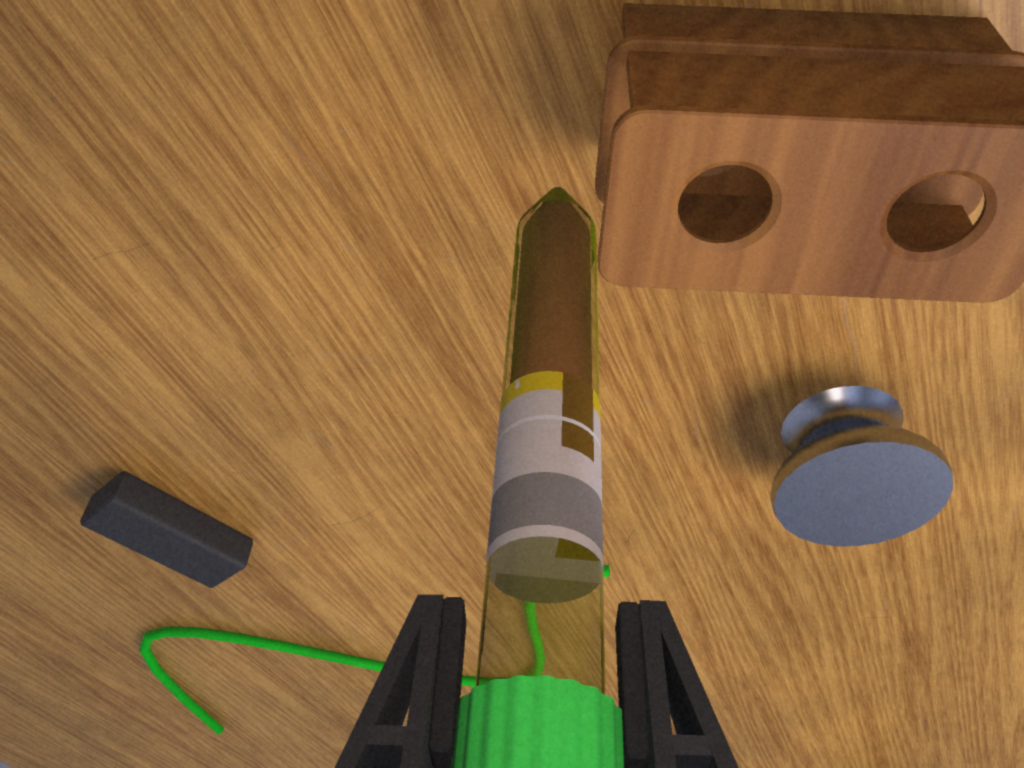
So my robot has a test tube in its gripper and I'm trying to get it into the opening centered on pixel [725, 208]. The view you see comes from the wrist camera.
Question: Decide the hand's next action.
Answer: Shift the test tube 29.1 mm right and 7.6 mm away from the camera. Then push it straight in.
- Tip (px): (557, 195)
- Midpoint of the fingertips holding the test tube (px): (540, 610)
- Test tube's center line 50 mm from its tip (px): (550, 394)
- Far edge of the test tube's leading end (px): (558, 203)
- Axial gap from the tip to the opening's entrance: 0.2 mm
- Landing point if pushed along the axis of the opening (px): (557, 194)
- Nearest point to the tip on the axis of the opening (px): (725, 209)
